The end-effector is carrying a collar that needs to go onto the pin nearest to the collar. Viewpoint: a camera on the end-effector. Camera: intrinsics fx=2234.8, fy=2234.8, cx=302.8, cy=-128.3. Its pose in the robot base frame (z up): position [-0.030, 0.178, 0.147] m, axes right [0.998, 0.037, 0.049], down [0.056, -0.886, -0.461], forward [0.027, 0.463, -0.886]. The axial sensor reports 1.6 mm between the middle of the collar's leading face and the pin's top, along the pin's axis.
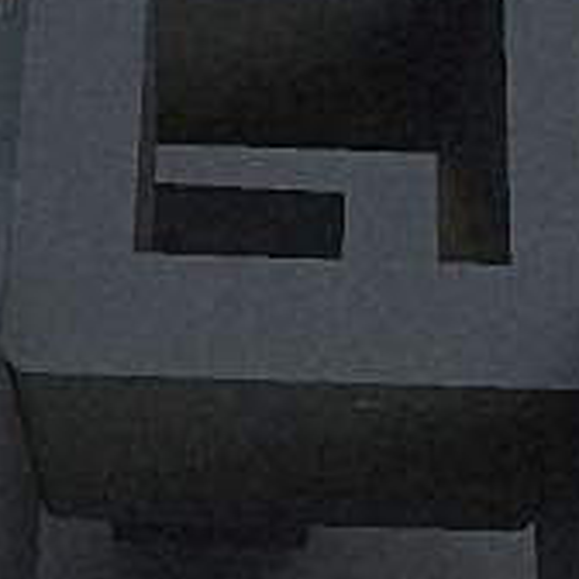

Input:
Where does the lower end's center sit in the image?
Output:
(294, 284)

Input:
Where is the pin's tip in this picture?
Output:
(223, 298)

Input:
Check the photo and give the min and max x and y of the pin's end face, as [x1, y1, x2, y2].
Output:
[95, 180, 345, 423]

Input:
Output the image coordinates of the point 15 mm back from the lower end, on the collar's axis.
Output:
(313, 156)

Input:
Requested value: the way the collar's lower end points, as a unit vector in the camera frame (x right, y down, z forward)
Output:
[-0.05, 0.46, 0.89]

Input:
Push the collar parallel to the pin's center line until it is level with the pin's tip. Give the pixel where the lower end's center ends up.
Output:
(292, 295)

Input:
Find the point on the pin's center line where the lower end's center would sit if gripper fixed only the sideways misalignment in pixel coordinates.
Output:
(224, 287)

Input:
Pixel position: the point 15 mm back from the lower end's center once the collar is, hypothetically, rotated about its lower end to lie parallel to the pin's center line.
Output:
(313, 156)

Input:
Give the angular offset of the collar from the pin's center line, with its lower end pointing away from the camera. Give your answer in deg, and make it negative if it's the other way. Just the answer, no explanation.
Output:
0.0

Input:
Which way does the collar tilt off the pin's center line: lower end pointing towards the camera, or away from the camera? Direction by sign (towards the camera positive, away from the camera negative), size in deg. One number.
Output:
0.0

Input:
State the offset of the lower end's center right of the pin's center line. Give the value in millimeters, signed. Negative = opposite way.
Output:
3

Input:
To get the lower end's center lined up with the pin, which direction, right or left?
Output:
Left

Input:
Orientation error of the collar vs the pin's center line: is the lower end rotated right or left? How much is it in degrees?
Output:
0.0°

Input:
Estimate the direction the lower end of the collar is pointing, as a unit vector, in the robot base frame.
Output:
[0.00, 0.00, -1.00]

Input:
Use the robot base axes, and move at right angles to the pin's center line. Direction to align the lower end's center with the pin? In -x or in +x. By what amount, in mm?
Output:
3 mm -x

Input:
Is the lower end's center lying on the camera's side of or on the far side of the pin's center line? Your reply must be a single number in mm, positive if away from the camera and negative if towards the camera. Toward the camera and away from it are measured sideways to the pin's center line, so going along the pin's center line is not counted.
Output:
0

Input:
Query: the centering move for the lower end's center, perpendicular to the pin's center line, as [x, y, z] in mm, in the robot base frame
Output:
[-2.8, -0.3, 0.0]
